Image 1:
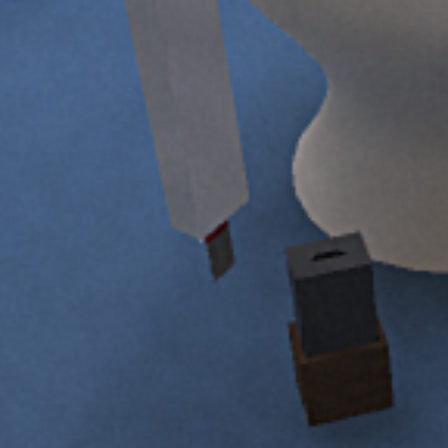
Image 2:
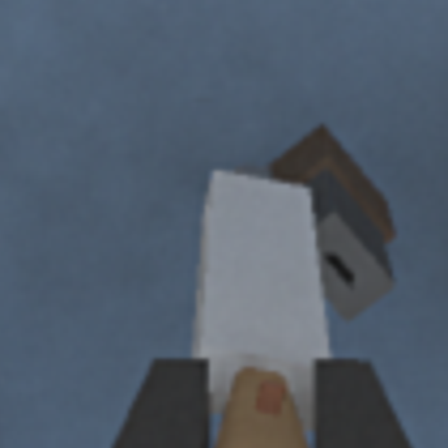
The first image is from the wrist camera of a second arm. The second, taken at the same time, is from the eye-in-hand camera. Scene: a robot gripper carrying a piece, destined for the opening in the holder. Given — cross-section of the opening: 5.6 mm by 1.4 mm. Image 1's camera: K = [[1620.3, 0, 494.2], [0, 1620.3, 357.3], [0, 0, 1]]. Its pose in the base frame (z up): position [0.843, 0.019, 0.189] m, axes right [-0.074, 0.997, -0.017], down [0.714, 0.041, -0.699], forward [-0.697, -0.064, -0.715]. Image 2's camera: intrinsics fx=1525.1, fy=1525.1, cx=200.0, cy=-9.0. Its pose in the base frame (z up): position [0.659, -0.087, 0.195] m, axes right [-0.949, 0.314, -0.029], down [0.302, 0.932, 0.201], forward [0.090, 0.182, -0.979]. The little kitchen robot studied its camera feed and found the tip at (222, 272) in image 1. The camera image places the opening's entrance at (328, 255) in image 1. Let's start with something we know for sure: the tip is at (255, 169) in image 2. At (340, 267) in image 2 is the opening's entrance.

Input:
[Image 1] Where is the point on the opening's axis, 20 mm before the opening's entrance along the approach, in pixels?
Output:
(314, 146)
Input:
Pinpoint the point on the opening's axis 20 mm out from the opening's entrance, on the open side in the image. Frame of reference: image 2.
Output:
(352, 342)
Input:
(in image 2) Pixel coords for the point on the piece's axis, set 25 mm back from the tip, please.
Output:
(256, 250)
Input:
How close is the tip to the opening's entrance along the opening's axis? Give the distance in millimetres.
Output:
1 mm
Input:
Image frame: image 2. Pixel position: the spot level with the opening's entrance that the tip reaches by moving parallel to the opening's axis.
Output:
(255, 166)
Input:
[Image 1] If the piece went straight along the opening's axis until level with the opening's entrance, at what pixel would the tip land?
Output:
(222, 277)
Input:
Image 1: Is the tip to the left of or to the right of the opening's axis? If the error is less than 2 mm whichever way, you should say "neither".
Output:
left
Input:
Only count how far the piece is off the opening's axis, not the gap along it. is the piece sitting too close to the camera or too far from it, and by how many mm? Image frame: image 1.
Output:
too close to the camera, 1 mm
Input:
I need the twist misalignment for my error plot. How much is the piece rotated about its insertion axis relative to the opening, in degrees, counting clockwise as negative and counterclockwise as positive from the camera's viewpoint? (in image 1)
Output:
40°
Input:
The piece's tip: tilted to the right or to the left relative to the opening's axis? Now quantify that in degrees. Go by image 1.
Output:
0°
